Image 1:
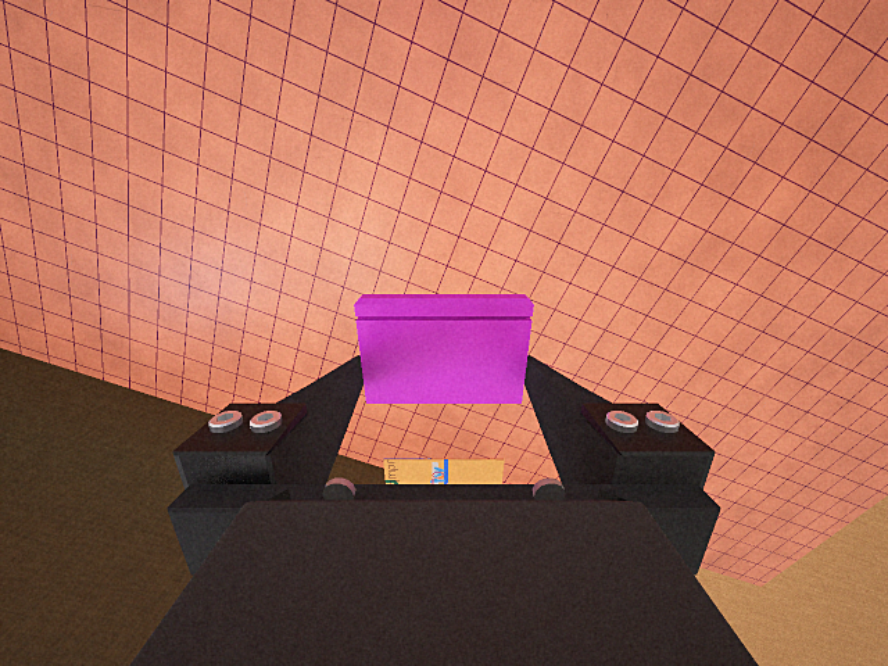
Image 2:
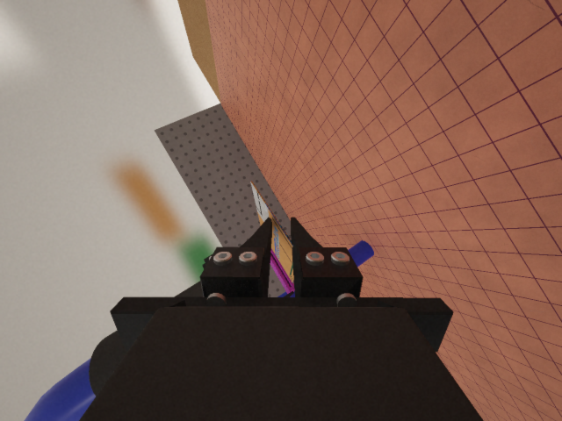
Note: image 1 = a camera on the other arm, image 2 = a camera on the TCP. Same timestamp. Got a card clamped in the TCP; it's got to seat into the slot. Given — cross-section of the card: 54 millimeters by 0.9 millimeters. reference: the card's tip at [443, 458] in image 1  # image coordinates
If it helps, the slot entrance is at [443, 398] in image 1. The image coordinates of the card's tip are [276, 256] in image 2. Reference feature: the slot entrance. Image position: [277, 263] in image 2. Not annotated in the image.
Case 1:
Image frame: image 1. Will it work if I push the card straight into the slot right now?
Yes. It's lined up and straight, so push it straight in.

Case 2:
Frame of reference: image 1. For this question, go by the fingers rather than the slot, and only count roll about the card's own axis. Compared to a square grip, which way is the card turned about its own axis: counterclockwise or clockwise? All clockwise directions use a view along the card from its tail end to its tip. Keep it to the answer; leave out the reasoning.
Counterclockwise
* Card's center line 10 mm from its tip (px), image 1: [443, 475]
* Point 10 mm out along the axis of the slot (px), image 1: [443, 417]
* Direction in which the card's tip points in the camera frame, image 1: [0.01, -0.91, -0.42]
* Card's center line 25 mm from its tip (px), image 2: [276, 248]
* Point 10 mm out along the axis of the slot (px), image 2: [277, 261]
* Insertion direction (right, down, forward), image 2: [0.00, 0.45, 0.89]
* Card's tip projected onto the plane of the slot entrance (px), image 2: [277, 263]
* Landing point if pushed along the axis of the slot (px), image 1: [443, 398]
